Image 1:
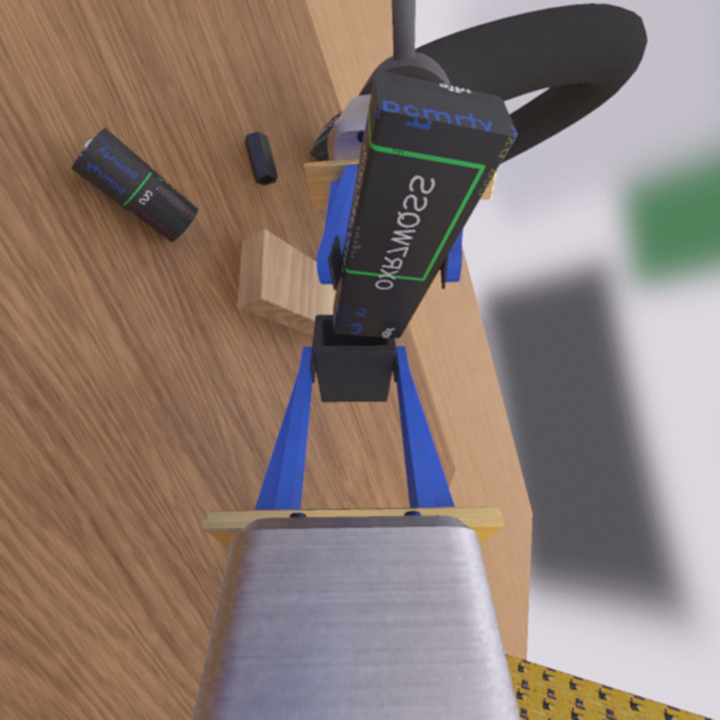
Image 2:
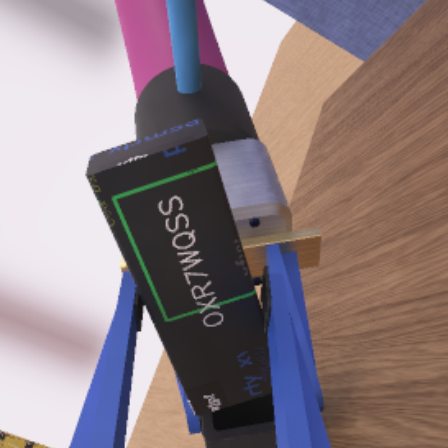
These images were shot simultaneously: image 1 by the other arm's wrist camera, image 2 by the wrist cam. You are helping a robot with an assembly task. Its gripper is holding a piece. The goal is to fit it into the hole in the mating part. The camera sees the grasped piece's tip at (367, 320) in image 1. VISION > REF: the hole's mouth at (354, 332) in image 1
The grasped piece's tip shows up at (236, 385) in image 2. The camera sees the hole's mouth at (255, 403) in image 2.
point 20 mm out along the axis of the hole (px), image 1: (353, 302)
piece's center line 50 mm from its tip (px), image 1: (397, 237)
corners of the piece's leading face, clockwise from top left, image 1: (333, 302), (398, 308), (401, 338), (332, 333)
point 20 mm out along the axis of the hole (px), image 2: (252, 367)
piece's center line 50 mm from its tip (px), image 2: (191, 268)
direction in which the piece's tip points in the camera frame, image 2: [0.29, 0.80, 0.53]
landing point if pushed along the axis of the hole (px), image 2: (238, 402)
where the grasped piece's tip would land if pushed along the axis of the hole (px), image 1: (366, 334)

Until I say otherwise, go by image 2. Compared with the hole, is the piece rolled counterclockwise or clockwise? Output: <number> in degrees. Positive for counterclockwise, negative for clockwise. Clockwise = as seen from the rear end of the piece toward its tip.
1

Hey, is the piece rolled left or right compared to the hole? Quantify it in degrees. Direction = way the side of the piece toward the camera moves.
right, 1 degree

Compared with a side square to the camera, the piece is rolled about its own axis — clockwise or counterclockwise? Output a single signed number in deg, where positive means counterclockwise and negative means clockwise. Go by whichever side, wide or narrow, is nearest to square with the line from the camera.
-5

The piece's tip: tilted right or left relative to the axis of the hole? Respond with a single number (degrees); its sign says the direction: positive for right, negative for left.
10

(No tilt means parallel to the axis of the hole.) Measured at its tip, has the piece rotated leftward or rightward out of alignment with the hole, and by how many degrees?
Rightward, 10°

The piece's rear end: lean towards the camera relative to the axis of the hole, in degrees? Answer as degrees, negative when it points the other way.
-8

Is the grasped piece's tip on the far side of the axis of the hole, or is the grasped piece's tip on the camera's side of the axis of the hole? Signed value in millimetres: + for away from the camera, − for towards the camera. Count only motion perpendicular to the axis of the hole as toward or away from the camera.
1

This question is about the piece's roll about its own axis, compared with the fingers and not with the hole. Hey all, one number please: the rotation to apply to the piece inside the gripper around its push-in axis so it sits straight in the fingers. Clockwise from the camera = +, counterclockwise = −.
7°

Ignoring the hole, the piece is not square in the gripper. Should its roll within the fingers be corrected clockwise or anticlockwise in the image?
Clockwise

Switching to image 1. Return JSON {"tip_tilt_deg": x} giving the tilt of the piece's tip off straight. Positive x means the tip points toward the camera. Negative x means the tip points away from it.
{"tip_tilt_deg": -9}

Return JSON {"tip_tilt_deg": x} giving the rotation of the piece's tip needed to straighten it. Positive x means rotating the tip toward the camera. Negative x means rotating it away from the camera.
{"tip_tilt_deg": 9}
